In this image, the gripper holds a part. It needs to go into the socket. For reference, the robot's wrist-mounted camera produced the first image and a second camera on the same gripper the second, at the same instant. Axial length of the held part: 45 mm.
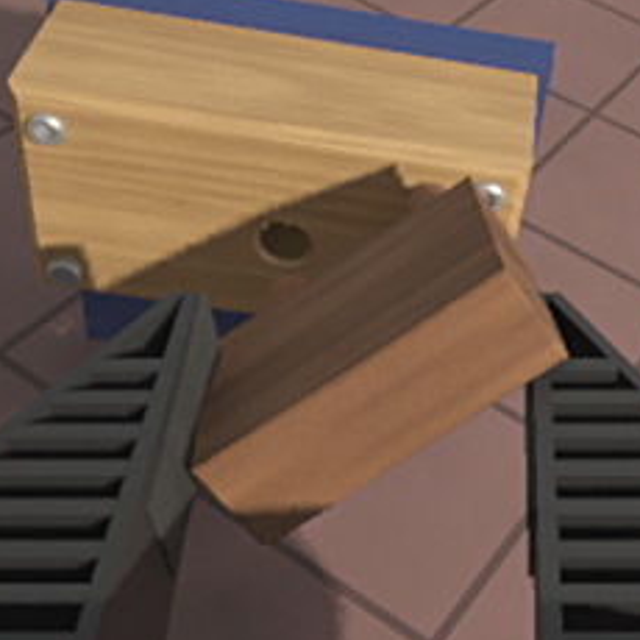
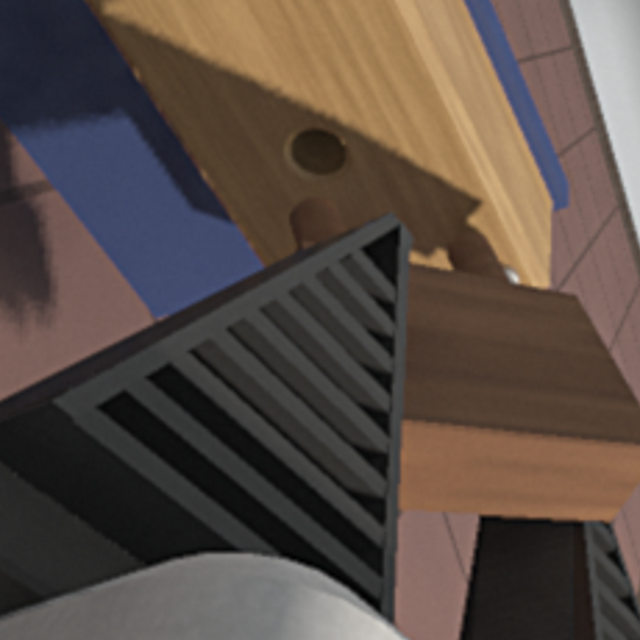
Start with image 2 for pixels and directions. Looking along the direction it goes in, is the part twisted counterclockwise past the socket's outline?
Yes.
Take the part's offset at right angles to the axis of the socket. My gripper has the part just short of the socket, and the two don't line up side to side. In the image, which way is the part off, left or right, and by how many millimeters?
Right, 5.3 mm
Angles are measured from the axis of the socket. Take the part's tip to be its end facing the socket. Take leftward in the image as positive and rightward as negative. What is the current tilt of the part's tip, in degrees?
22°
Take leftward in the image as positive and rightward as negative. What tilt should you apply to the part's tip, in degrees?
-22°
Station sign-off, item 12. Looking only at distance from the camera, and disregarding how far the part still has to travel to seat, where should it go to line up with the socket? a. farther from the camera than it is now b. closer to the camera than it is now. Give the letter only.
a
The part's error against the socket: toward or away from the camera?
Toward
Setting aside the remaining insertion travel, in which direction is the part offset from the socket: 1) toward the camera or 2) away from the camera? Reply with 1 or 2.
1
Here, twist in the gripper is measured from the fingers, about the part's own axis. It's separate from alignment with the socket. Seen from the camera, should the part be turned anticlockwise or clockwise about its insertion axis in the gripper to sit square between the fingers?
Clockwise
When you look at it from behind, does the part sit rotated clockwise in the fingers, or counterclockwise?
counterclockwise
